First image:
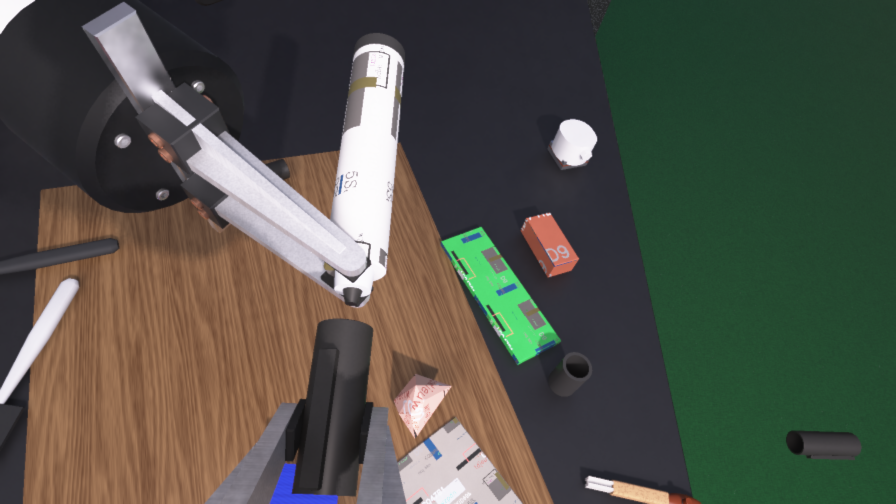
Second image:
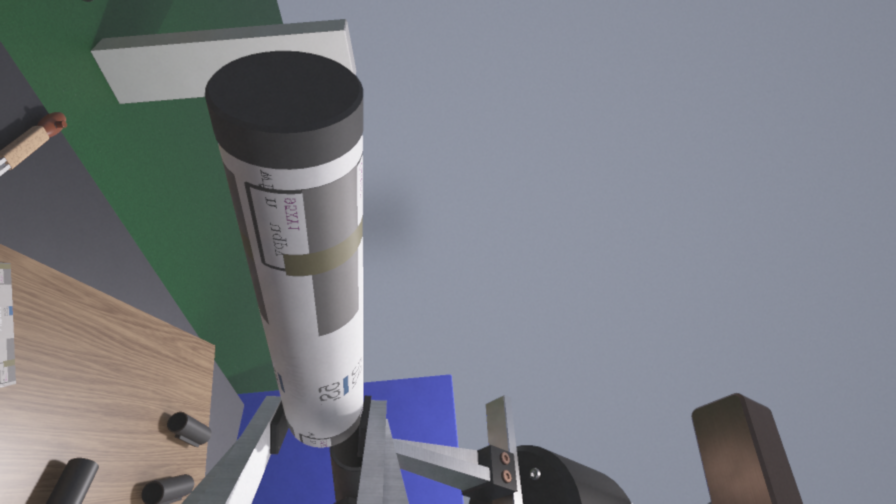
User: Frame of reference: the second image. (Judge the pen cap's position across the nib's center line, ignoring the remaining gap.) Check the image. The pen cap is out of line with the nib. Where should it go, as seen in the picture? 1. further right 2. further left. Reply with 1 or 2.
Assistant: 2
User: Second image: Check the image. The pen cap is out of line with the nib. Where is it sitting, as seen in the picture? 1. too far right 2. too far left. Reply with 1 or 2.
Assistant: 1
